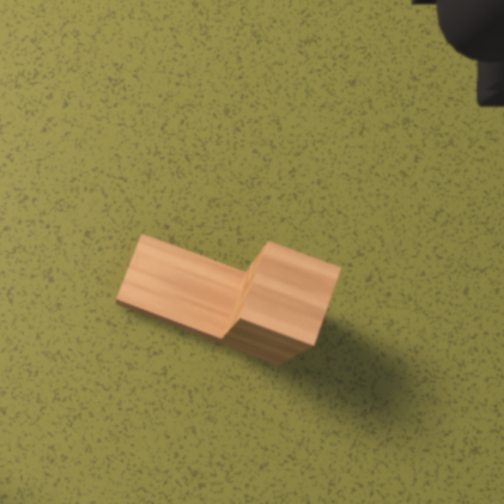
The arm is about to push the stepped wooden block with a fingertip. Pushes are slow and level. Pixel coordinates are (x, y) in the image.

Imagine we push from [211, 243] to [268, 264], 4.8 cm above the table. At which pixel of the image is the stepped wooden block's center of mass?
[249, 303]

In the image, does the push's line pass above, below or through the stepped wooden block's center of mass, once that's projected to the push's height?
Above it

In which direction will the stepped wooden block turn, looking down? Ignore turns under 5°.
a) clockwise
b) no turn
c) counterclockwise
a
